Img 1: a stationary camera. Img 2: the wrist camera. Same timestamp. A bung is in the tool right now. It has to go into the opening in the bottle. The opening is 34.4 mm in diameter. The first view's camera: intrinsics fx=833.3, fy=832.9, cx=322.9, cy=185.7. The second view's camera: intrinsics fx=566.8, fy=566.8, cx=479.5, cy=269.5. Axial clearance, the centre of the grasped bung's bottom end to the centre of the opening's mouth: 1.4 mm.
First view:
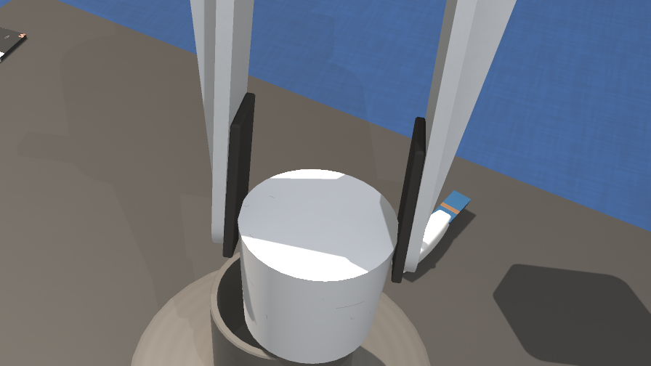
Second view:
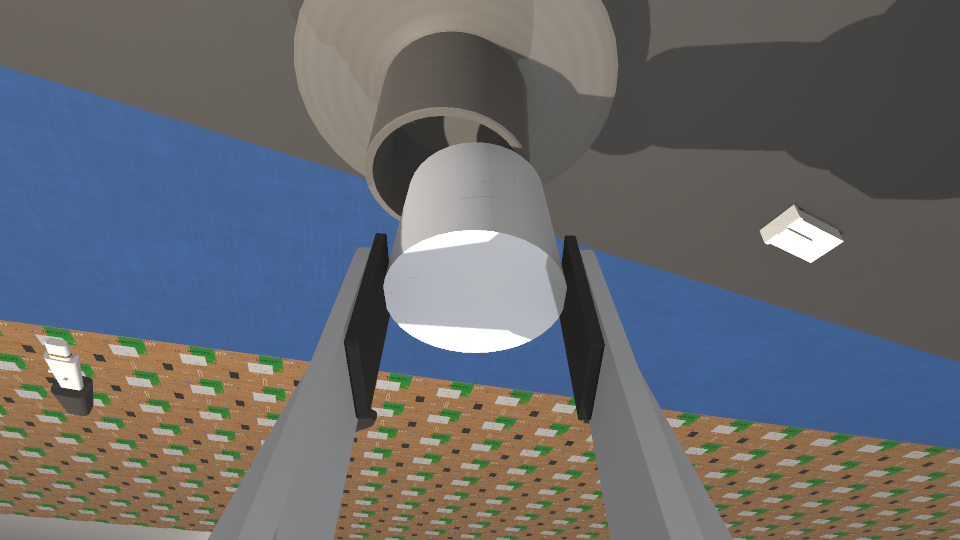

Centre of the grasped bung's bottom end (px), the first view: (308, 311)
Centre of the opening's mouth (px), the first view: (285, 295)
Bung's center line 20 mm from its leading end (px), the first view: (315, 254)
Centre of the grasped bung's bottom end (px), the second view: (476, 200)
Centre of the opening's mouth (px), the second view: (447, 179)
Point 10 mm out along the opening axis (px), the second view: (444, 209)
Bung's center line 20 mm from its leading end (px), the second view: (475, 260)
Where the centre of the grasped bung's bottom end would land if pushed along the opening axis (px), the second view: (476, 196)
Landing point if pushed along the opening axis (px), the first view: (308, 314)

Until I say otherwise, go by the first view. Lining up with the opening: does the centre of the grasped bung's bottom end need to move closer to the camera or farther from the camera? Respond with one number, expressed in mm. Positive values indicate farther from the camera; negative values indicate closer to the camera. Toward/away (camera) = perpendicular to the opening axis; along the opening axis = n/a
+5.6

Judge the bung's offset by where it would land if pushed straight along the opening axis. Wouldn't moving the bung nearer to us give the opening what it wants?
No

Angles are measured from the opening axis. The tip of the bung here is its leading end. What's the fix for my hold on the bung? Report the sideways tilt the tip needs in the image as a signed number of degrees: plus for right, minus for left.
2°

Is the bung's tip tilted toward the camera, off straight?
Yes.

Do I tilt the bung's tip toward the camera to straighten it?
No.
